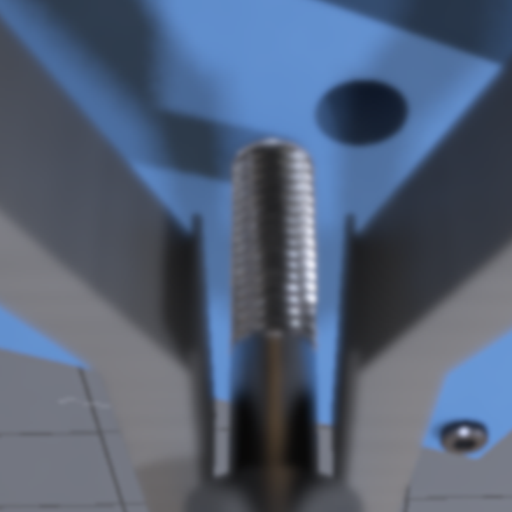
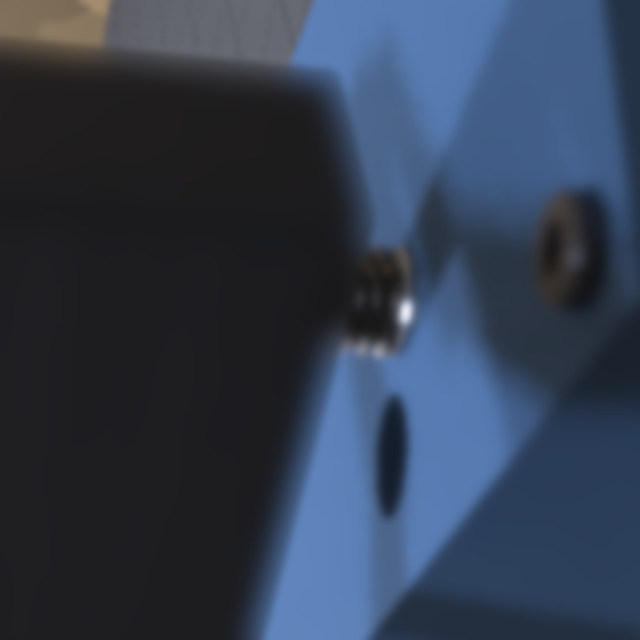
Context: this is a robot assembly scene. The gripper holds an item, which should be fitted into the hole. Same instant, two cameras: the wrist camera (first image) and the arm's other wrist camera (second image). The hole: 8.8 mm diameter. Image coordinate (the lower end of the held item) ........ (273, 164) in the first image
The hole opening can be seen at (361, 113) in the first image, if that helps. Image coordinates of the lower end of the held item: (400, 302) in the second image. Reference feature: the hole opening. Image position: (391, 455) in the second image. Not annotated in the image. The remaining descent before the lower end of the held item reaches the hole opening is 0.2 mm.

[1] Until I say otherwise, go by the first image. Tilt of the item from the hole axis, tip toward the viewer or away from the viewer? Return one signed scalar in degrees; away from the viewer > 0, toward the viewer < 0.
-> 0.0
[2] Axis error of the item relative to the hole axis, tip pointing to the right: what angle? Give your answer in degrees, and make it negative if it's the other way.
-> 0.0
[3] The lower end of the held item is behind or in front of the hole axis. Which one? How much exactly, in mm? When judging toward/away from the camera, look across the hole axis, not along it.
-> Behind, 6 mm
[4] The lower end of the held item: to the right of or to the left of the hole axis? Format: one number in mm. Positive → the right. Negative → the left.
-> -9
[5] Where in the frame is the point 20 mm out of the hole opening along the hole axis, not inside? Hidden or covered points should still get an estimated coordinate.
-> (368, 287)
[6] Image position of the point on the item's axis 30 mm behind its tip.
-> (273, 428)
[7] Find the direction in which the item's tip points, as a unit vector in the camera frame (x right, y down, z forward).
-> [0.00, -0.87, 0.48]
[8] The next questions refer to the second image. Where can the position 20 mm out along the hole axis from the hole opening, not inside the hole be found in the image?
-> (105, 431)
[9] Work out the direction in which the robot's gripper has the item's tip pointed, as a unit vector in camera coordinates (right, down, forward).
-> [0.99, 0.09, 0.06]
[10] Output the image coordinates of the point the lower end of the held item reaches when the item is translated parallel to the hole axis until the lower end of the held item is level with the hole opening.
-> (402, 302)
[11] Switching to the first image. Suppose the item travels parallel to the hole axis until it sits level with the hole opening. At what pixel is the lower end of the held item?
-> (273, 163)
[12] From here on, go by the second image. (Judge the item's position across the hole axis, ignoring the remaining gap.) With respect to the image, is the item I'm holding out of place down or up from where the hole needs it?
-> up
